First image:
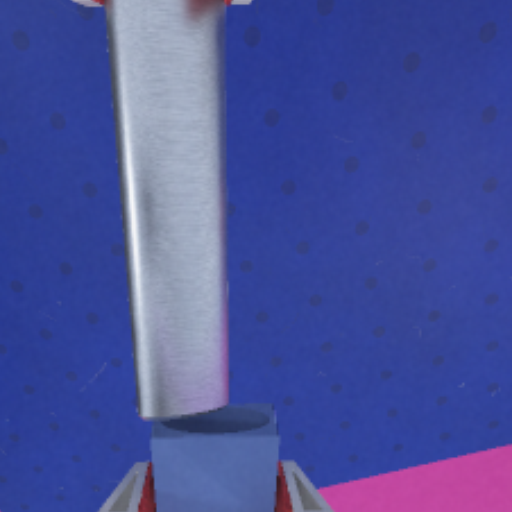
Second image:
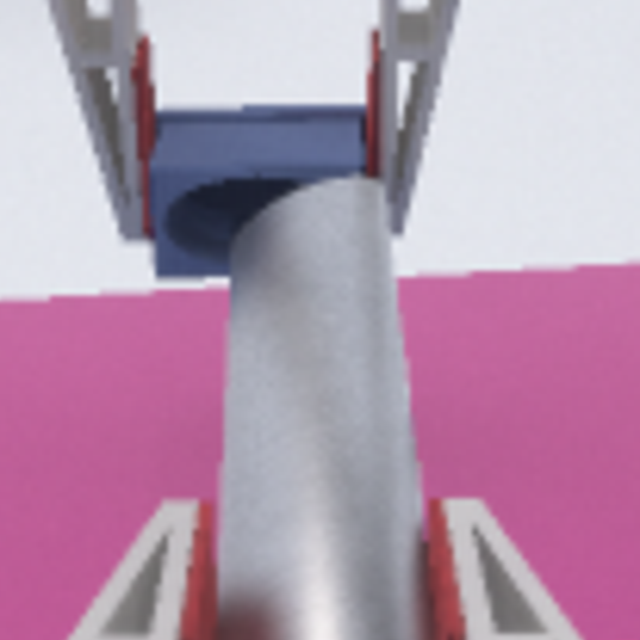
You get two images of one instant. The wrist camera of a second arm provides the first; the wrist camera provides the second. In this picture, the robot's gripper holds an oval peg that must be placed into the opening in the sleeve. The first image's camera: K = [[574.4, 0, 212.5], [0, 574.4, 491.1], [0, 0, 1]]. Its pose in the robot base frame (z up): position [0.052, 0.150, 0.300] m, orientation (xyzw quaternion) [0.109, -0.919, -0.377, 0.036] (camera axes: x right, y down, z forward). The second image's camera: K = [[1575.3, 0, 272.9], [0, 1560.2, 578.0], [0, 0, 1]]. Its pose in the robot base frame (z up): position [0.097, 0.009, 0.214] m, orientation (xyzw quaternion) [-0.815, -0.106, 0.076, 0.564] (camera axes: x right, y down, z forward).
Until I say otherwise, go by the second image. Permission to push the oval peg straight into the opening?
Not yet. Swing the oval peg's tail end 12 degrees toward the top of the picture, pivoting on its leading end. Twist it 26 degrees clockwise, as seen from its tail end. Move the oval peg 7.4 mm left and 1.4 mm toward the bottom of the picture. Then push it straight in.
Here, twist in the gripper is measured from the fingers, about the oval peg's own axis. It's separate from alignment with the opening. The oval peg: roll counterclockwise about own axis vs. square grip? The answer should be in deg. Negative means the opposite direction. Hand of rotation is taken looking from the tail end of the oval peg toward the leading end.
26
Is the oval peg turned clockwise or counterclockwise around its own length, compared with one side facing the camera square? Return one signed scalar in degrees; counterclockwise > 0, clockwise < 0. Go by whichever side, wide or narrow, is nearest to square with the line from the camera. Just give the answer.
25
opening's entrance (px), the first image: (214, 419)
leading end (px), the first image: (185, 412)
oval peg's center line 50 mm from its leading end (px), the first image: (174, 188)
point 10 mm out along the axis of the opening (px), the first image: (214, 384)
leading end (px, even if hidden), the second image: (307, 218)
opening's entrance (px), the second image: (257, 222)
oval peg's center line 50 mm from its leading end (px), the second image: (313, 408)
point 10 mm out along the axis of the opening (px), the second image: (255, 240)
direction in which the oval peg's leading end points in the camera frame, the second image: [0.00, -0.64, 0.76]
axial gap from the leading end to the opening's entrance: 2.7 mm
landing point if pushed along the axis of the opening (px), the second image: (307, 213)
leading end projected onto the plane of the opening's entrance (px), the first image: (185, 422)
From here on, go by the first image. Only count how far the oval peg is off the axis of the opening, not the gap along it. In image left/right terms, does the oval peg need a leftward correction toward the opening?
No
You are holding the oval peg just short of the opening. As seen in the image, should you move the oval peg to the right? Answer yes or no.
Yes
